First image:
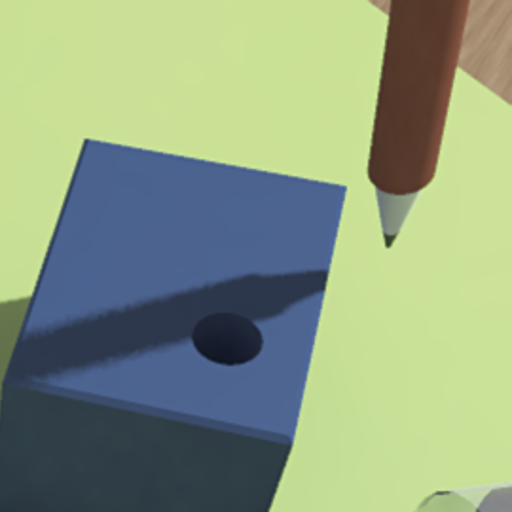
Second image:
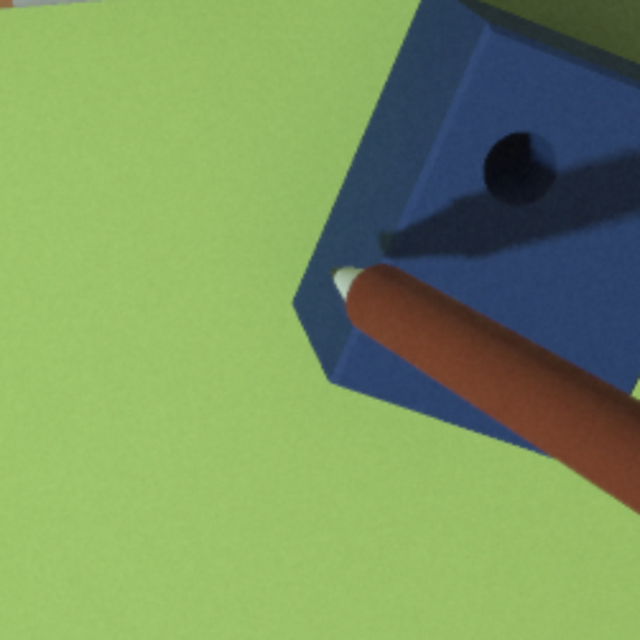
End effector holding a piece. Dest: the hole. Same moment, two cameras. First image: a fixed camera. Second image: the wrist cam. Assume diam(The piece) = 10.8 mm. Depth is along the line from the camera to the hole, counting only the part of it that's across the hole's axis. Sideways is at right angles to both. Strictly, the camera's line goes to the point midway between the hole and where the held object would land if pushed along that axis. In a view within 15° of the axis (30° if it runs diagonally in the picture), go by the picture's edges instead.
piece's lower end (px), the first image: (388, 245)
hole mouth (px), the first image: (227, 338)
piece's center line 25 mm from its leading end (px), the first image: (405, 144)
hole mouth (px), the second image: (520, 168)
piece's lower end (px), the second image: (333, 271)
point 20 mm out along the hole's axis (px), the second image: (556, 203)
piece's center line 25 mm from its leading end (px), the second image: (394, 308)
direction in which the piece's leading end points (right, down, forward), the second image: [-0.29, -0.24, 0.93]
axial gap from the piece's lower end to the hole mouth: 4.3 mm
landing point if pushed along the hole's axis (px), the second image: (328, 263)
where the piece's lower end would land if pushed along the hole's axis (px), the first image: (381, 263)
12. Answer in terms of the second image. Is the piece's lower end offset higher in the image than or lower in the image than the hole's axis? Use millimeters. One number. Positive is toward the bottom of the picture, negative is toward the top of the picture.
14.7
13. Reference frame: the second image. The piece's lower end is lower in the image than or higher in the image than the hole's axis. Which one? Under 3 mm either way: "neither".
lower
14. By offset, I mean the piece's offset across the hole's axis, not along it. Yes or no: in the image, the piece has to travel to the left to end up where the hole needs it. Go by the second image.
No
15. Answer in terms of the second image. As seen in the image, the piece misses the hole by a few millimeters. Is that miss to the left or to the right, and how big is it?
To the left, 30.6 mm
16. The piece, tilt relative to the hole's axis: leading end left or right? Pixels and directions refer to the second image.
left
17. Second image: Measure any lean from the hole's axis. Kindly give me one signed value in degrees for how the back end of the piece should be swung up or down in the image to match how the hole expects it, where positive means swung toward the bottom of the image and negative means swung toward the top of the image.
+5°
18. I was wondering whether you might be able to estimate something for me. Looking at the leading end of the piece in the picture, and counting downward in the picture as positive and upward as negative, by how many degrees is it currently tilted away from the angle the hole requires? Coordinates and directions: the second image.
+5°
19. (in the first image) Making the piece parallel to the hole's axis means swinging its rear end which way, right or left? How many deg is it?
7 degrees right
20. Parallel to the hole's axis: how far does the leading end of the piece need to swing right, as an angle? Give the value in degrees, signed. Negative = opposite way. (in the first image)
-7
